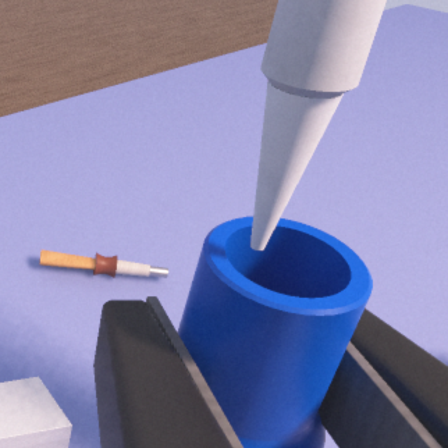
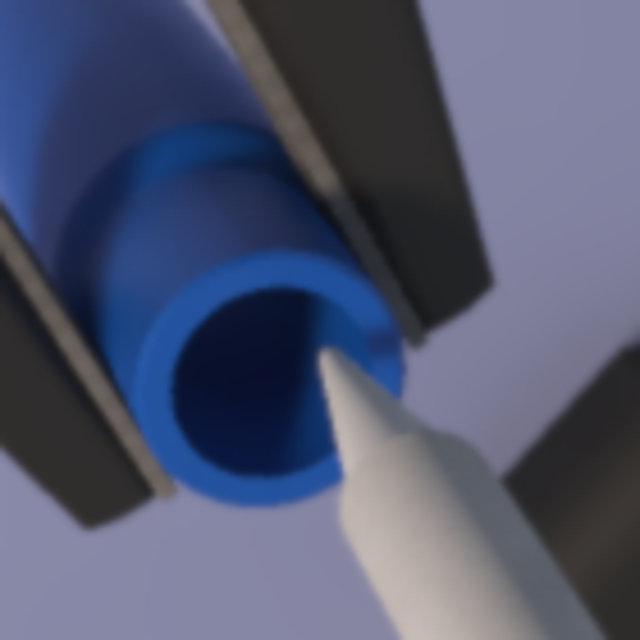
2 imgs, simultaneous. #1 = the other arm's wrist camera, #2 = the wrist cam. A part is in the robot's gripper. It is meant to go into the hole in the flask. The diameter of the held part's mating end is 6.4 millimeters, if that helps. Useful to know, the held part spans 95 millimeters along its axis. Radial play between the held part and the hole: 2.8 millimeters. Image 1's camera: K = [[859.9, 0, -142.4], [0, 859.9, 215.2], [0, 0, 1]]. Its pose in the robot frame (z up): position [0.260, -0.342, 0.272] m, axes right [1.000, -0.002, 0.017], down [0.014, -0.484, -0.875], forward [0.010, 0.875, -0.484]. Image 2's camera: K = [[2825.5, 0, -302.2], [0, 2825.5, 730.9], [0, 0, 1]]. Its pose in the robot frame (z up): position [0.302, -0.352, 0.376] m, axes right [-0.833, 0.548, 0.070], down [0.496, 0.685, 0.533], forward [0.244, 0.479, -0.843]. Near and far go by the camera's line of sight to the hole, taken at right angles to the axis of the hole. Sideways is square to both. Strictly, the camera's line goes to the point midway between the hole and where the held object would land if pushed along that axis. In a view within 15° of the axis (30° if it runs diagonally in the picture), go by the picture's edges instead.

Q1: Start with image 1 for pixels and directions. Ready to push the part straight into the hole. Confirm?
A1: No. Swing the part's tail end 5.2° nearer to the camera, pivoting on its tip. Shift the part 3 mm to the right and 2 mm further from the camera. Then guide it straight in.
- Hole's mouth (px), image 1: x=286, y=259
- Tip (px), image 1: x=257, y=247
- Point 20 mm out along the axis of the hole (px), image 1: x=352, y=82
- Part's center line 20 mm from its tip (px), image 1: x=313, y=57
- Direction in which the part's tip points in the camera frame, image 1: [-0.02, 0.86, 0.50]
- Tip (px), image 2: x=330, y=357
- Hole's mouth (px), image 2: x=271, y=384
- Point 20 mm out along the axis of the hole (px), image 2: x=348, y=510
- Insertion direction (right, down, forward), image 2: [-0.02, -0.44, 0.90]
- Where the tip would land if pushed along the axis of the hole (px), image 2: x=323, y=347
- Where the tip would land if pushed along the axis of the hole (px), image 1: x=252, y=261
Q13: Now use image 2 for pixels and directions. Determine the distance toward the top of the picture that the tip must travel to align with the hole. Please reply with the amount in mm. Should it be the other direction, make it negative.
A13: -2
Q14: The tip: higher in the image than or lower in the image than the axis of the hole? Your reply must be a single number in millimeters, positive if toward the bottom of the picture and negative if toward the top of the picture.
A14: -2
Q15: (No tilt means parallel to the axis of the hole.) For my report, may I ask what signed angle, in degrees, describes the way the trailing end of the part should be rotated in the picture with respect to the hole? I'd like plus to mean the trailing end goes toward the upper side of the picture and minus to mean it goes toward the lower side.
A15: +5.1°
